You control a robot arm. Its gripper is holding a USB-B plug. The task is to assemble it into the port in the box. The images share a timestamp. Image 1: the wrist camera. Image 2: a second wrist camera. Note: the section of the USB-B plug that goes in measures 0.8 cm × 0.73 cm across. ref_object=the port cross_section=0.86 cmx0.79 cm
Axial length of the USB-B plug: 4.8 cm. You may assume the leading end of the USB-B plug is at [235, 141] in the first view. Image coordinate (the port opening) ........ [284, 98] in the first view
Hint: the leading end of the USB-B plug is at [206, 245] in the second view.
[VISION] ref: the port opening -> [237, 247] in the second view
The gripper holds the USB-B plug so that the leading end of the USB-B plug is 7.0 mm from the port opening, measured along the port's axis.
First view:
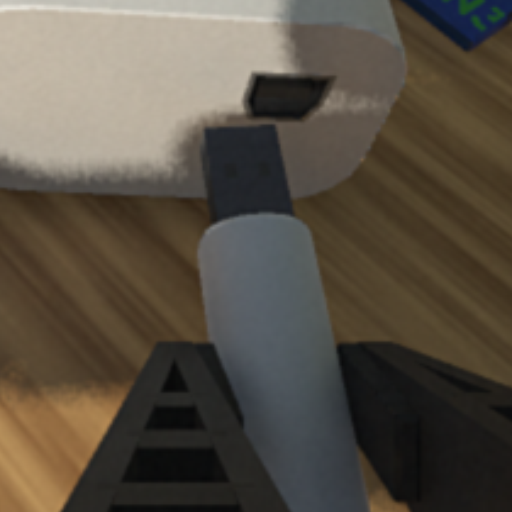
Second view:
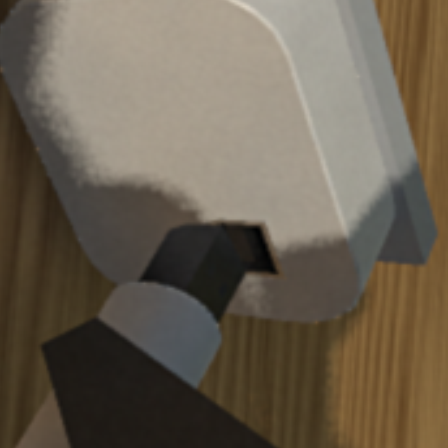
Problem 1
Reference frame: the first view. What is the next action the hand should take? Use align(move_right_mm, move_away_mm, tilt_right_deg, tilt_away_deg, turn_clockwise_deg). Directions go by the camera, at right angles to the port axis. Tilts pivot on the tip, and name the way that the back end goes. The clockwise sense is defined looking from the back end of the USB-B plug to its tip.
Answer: align(6.4, 2.5, -2, -4, 5)
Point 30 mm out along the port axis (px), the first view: [329, 343]
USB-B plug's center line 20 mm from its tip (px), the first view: [265, 313]
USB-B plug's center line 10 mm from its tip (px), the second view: [173, 302]
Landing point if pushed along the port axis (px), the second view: [226, 209]
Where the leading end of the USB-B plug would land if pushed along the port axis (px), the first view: [228, 92]
